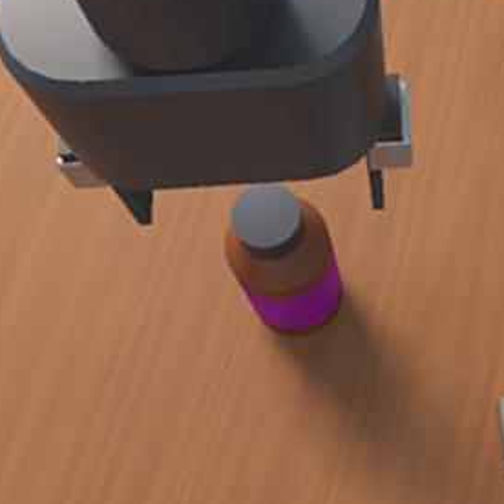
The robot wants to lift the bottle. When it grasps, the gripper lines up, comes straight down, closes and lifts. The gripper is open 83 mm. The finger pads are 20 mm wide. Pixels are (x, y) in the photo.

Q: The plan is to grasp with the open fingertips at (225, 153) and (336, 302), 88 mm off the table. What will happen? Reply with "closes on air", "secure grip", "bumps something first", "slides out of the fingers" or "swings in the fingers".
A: secure grip
